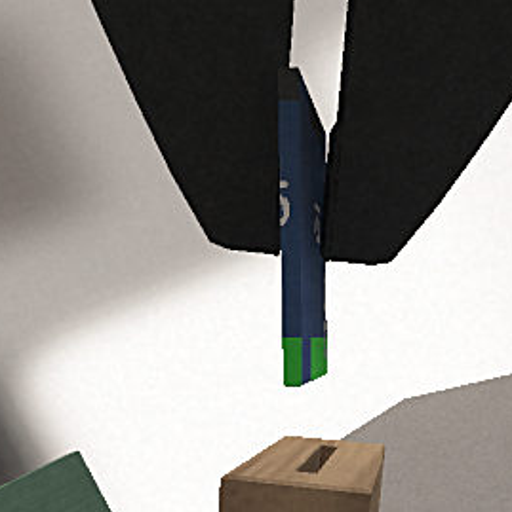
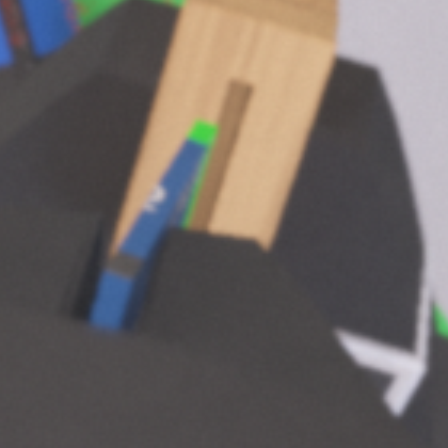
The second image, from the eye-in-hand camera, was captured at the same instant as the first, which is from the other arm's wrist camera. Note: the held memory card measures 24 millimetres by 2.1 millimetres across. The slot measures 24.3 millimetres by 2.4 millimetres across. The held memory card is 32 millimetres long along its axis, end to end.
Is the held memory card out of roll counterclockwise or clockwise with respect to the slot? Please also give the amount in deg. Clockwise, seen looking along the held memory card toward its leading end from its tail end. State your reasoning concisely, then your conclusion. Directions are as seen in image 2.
Across its leading end, its midline runs from (164, 228) to (185, 235)
Matched to the slot, that would run from (164, 228) to (185, 235)
So it's rolled about 0°
Final answer: 0°

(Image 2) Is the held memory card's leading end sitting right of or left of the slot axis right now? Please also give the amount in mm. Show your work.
Leading end at (174, 231), slot at (208, 188)
Gap along the axis ≈ 9.6 mm
Pushed straight in, it lands at (186, 193)
Its miss has a component of 19.9 px left
Scale that way ≈ 9.65 px/mm
Offset = 19.9 / 9.65 = 2.1 mm
Final answer: 2.1 mm left

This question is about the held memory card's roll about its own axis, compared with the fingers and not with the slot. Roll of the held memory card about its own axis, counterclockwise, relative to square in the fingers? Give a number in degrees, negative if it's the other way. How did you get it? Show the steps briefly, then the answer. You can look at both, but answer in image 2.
Across its leading end, its midline runs from (164, 228) to (185, 235)
Square in the fingers, that would run from (164, 230) to (185, 233)
So it's rolled about 10° clockwise
Final answer: -10

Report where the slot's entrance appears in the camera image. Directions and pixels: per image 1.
(318, 456)

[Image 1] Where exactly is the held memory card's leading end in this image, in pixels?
(307, 380)

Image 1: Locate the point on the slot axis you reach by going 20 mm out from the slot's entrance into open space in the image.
(332, 296)

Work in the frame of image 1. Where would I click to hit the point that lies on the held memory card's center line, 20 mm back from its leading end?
(306, 211)

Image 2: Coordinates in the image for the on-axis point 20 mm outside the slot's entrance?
(185, 276)

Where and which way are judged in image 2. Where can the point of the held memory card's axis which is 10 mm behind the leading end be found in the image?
(150, 278)

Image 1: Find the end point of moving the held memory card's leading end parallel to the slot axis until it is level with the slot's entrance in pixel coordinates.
(301, 456)

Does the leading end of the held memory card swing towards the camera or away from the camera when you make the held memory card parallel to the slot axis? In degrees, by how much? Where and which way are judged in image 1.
1° towards
